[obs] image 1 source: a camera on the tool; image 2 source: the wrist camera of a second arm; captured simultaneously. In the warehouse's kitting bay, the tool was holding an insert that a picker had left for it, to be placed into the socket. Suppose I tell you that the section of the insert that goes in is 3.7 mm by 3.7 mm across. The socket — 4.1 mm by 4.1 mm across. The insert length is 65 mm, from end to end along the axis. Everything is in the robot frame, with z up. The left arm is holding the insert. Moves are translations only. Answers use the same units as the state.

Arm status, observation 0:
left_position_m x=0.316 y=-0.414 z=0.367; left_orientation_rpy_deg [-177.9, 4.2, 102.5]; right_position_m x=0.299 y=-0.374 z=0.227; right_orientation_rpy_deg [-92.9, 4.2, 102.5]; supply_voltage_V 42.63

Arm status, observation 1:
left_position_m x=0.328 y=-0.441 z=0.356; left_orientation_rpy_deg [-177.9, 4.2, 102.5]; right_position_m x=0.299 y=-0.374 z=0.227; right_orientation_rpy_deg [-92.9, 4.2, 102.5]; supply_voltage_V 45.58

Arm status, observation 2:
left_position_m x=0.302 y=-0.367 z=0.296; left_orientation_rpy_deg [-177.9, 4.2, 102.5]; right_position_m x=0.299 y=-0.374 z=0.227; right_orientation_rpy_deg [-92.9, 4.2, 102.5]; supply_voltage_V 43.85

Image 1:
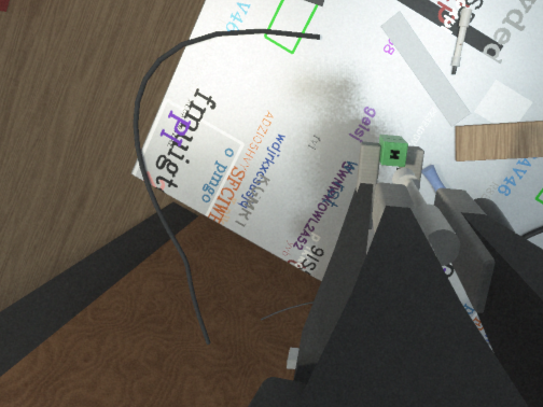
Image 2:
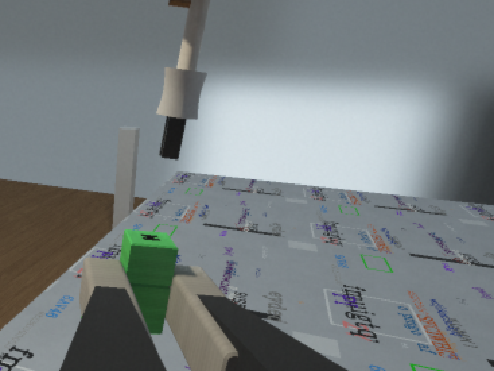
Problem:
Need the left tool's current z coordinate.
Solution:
0.296 m
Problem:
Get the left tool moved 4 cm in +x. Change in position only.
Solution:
x=0.040 y=0.000 z=0.000
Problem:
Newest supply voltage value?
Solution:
43.85 V
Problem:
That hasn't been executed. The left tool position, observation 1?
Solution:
x=0.328 y=-0.441 z=0.356
